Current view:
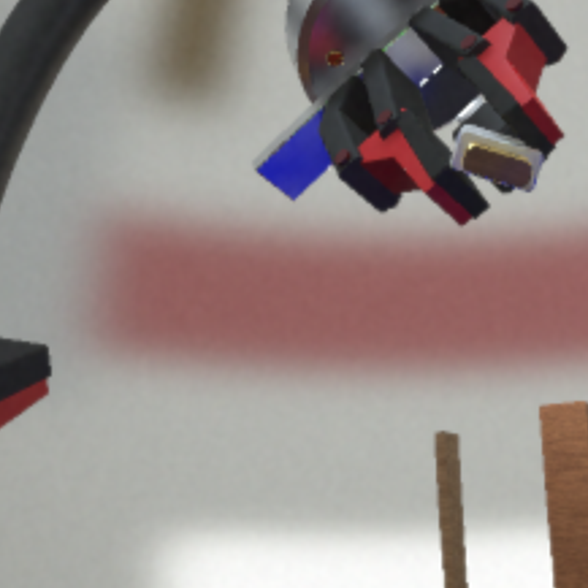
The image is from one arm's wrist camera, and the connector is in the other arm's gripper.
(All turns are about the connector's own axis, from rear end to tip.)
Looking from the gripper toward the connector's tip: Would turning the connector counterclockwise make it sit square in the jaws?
yes
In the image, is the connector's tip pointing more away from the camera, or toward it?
toward
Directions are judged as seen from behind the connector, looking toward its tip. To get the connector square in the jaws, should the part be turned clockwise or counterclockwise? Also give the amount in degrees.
counterclockwise, 31°
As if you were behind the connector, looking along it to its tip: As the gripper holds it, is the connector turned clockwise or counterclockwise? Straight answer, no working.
clockwise
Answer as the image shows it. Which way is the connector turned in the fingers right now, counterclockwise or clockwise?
counterclockwise
